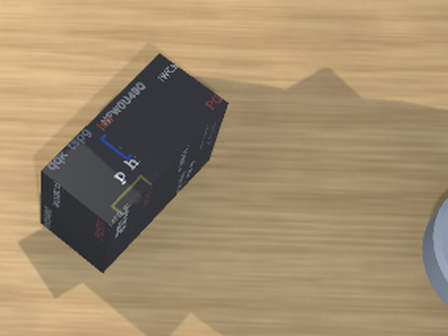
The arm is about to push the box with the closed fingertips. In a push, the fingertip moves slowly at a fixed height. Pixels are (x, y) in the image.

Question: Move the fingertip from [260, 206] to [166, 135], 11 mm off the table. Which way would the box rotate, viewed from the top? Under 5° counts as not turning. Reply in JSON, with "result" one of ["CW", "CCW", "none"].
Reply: {"result": "CCW"}
